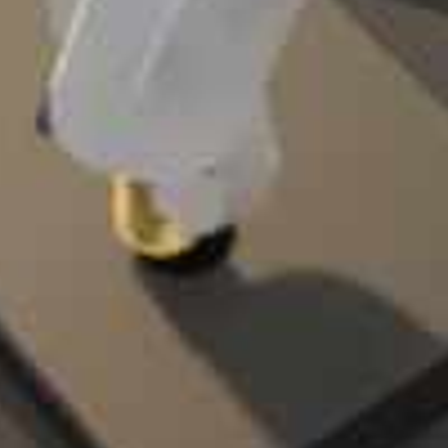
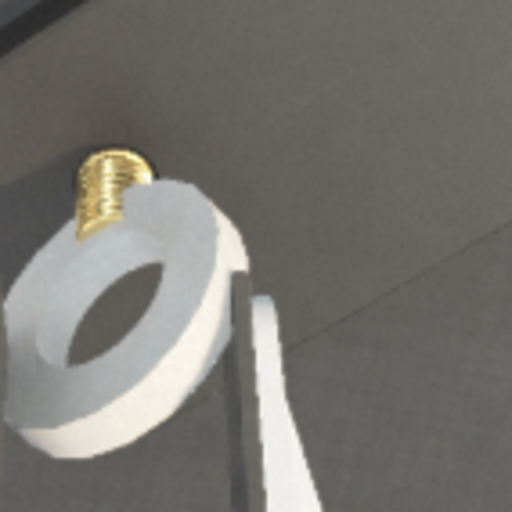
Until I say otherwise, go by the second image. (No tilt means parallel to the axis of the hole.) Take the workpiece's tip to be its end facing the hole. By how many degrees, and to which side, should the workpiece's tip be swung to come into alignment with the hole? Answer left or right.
3 degrees, right

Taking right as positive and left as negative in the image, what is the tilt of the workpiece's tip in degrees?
-3°

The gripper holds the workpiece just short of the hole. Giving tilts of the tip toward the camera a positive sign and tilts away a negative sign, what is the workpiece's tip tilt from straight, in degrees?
+9°

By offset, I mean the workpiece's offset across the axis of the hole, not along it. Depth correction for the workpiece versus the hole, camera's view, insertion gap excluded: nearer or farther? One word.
farther

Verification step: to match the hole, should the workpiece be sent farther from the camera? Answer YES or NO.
YES

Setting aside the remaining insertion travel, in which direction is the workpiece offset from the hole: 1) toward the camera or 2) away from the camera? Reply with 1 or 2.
1
